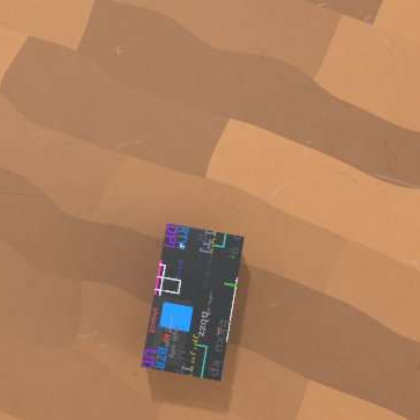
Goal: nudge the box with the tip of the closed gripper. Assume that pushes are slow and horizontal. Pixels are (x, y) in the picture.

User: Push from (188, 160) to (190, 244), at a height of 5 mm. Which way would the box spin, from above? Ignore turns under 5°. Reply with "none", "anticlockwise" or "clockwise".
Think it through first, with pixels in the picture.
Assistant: In the picture, it goes mostly down.
The center of mass is at (192, 300).
The push's line passes through the center of mass.
Pushing down, through the center of mass, slides it with almost no turn.
Answer: none
